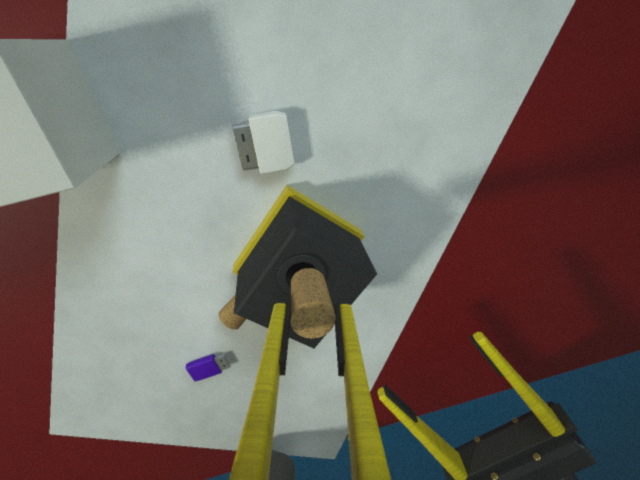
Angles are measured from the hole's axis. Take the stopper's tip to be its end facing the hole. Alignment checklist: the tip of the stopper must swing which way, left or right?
left
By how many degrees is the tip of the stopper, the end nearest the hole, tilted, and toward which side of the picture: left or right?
2° to the right
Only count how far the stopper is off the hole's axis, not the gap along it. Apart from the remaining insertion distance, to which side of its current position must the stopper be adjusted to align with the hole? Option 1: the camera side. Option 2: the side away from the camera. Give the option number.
2
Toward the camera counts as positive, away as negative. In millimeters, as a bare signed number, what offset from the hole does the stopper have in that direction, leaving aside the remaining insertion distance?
10
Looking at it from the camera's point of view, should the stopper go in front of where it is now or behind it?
behind
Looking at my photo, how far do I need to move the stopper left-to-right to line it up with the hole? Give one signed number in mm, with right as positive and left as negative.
-3 mm
